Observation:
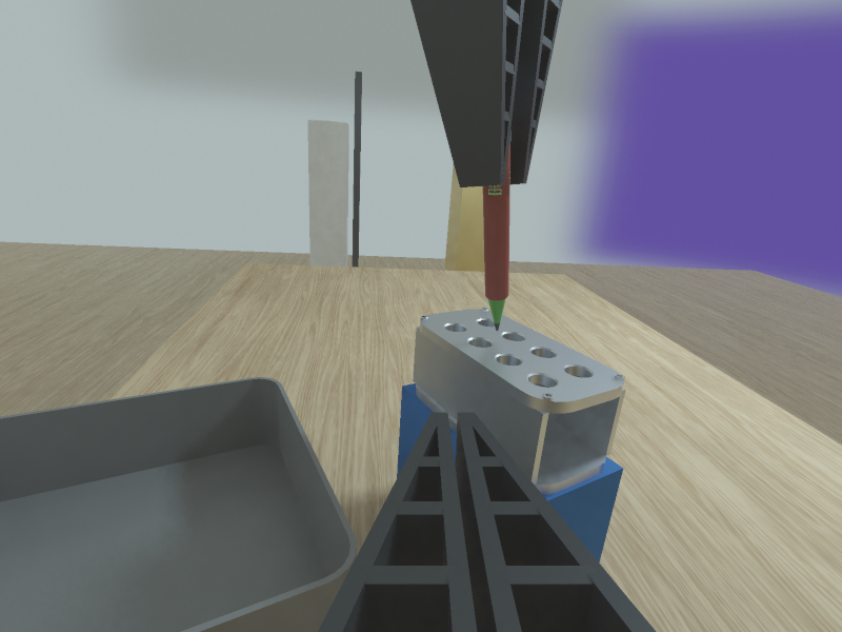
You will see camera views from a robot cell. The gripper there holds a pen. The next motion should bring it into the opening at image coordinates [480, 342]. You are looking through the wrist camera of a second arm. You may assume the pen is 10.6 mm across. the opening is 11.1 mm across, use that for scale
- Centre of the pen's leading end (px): (497, 330)
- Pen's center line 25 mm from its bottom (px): (496, 286)
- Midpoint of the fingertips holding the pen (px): (494, 185)
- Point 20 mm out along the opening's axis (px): (485, 301)
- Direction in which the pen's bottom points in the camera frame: [0.10, 0.81, 0.57]
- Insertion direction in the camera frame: [-0.06, 0.94, 0.33]
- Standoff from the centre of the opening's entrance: 4.2 mm
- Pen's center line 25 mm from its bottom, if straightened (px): (503, 279)
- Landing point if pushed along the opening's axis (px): (496, 338)
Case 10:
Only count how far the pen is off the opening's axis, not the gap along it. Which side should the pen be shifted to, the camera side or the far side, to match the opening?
The camera side, 7.5 mm.
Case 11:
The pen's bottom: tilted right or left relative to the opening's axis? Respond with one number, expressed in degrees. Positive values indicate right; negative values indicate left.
6
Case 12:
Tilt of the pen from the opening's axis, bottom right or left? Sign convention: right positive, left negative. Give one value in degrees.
6
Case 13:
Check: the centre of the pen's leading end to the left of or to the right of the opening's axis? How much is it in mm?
Right, 7.2 mm
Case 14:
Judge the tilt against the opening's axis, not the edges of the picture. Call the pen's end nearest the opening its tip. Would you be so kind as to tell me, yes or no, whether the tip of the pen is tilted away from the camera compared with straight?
Yes
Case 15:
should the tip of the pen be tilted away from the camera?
no
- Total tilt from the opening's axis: 18 deg
